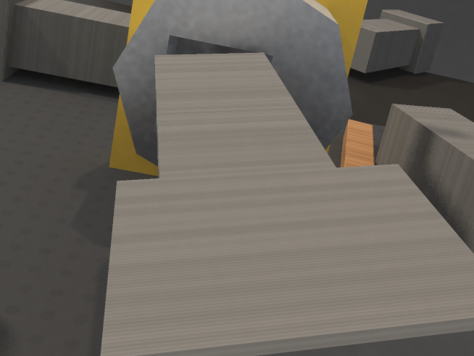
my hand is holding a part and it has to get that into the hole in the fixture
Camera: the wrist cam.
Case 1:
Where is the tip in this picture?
[209, 104]
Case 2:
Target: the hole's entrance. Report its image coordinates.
[212, 94]
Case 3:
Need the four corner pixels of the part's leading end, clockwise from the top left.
[154, 55], [263, 52], [260, 149], [157, 154]
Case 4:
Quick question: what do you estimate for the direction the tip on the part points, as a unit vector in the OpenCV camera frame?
[-0.17, -0.35, 0.92]
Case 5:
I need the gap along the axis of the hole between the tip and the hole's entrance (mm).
12 mm
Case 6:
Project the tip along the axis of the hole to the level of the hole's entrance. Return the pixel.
[212, 94]
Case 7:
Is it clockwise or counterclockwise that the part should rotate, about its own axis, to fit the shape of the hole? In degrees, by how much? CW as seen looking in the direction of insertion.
clockwise, 10 degrees
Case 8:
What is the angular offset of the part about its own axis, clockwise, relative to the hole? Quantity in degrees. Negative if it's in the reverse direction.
-10
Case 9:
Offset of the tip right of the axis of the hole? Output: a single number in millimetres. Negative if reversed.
0
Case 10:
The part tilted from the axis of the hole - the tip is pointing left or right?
left
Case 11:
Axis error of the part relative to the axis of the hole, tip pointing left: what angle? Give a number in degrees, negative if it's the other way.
+11
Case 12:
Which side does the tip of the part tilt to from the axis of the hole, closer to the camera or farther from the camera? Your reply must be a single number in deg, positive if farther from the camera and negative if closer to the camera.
-1
